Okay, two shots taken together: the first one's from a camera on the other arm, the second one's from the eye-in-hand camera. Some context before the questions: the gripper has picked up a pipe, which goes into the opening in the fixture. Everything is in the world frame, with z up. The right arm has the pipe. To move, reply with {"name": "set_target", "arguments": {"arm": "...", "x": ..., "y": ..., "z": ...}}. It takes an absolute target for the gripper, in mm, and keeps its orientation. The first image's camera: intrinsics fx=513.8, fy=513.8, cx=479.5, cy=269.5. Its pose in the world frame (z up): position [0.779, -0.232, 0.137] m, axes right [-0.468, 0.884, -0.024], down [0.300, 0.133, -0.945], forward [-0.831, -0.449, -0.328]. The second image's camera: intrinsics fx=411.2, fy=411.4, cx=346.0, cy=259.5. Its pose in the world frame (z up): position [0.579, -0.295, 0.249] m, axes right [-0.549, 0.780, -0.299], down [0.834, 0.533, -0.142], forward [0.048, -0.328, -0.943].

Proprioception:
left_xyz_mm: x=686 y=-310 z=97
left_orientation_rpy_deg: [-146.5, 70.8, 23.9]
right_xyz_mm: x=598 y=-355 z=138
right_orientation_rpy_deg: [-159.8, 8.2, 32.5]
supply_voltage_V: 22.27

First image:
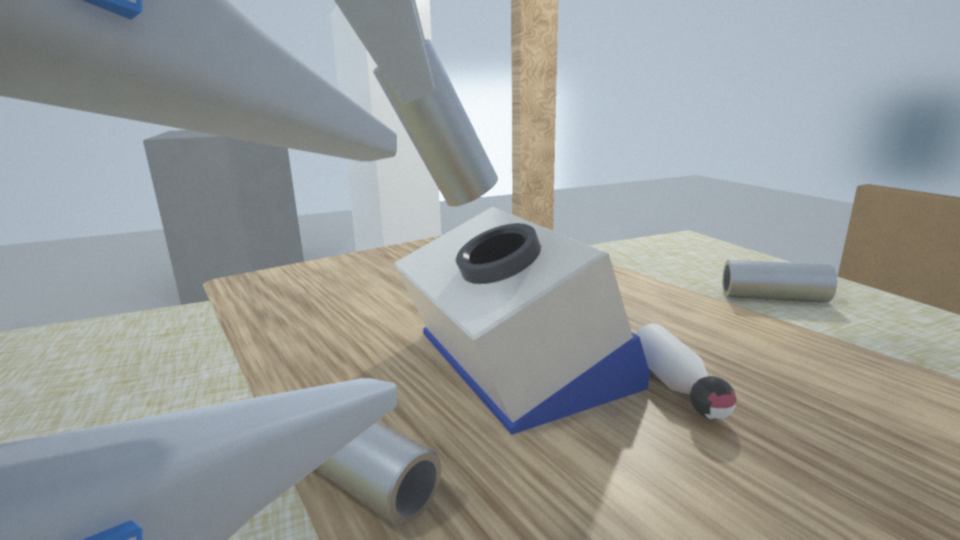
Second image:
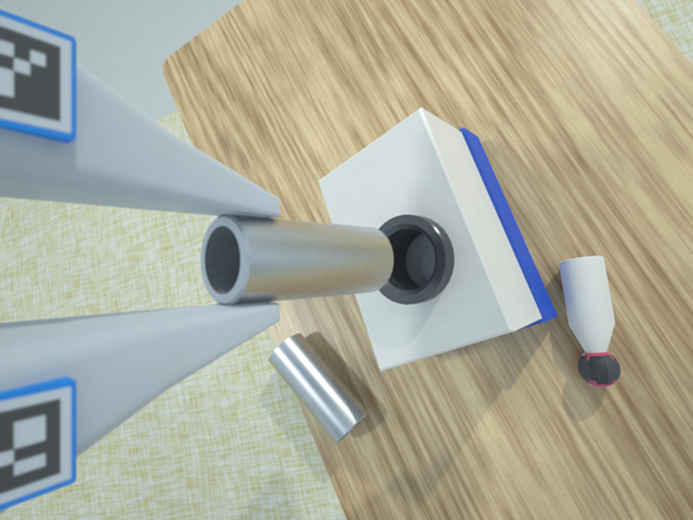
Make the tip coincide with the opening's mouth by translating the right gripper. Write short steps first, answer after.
Now at x=598 y=-355 z=138
Move by x=-9 y=6 z=-27
x: 598 - 9 = 589
y: -355 + 6 = -349
z: 138 - 27 = 111
So: {"name": "set_target", "arguments": {"arm": "right", "x": 589, "y": -349, "z": 111}}

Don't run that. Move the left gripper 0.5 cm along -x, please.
{"name": "set_target", "arguments": {"arm": "left", "x": 681, "y": -310, "z": 97}}
